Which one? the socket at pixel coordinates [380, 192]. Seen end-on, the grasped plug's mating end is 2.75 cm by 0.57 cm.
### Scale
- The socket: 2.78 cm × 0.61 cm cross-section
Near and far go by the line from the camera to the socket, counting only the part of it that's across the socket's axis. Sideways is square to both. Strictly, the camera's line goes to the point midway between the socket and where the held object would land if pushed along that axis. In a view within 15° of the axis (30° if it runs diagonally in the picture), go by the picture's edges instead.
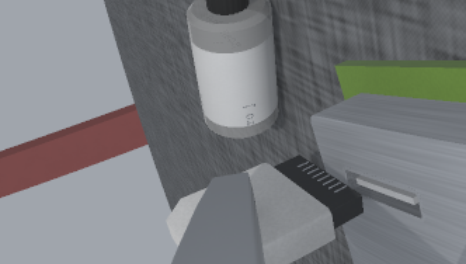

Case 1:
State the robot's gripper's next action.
Swing the grasped plug's back end 2.3° to the far side, pivoting on its leading end. Twist it 12.8° counterclockwise, as seen from its back end. Shift the grasped plug 8 mm toward the bottom of the picture and 17 mm to the near side. Then slide it straight in.
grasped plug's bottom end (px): [329, 181]
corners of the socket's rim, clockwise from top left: [344, 169], [416, 193], [422, 218], [350, 190]
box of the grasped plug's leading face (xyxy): [299, 153, 364, 213]
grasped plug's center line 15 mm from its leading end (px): [279, 207]
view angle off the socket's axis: 63.2°
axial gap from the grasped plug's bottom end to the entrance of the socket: 2 mm
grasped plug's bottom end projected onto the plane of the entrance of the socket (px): [337, 177]
